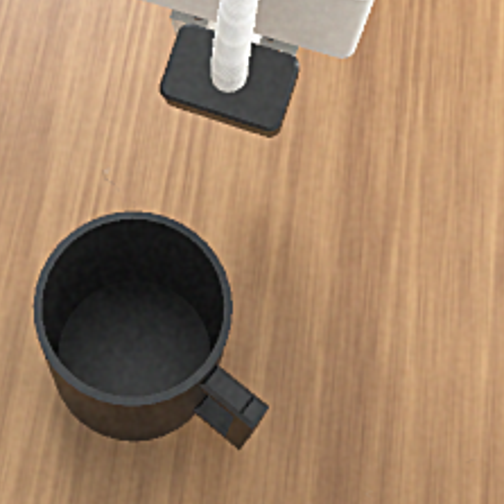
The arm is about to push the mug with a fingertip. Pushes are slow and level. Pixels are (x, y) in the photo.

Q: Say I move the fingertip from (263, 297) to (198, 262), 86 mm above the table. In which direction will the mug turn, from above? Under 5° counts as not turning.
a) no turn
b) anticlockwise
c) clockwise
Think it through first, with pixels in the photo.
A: In the photo, it goes mostly left.
The center of mass is at (143, 344). Projected to the push's height, it's at (143, 319).
The push's line passes above the center of mass.
Pushing left, above the center of mass, turns it counterclockwise.
Answer: b
